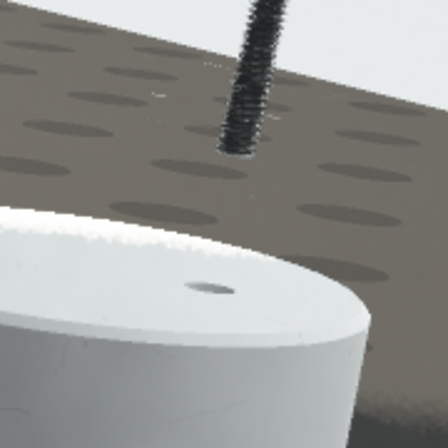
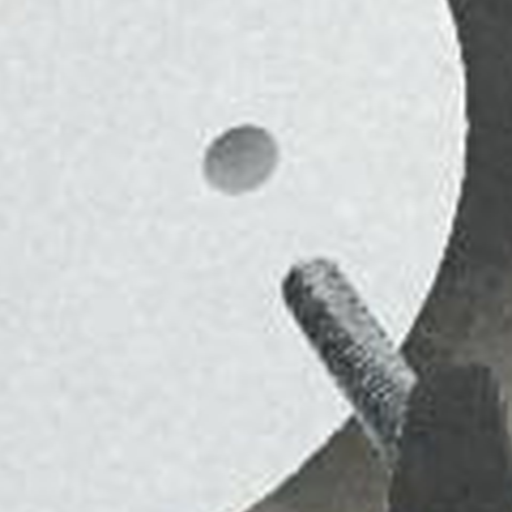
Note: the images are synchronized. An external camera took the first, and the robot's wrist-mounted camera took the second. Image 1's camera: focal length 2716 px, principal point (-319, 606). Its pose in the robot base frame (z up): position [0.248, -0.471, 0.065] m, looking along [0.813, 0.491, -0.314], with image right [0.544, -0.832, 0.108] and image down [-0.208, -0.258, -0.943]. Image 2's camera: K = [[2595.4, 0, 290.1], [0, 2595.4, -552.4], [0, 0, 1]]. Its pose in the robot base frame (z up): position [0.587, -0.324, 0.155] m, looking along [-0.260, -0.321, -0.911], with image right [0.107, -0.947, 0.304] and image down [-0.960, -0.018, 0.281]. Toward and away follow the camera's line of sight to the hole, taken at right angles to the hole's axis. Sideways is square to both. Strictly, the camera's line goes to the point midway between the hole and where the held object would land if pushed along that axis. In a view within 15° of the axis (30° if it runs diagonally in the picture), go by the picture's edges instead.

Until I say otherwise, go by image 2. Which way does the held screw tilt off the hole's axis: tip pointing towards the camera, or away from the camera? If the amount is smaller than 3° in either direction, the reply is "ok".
ok
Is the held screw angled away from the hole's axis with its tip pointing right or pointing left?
left
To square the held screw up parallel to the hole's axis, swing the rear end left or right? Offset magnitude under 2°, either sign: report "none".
left
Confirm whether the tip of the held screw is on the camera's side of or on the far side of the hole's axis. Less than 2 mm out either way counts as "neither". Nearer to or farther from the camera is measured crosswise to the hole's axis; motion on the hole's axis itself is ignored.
neither
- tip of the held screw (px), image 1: (234, 154)
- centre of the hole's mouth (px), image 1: (209, 287)
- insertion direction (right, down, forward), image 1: [-0.11, 0.94, 0.31]
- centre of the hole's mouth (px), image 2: (241, 160)
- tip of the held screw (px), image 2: (309, 283)
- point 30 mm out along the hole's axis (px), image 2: (402, 459)
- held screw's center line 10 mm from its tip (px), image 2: (374, 379)
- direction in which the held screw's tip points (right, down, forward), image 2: [-0.35, -0.24, 0.90]
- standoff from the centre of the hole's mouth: 13.3 mm
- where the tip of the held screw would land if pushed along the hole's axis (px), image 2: (245, 163)
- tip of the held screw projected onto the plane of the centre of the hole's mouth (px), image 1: (211, 288)
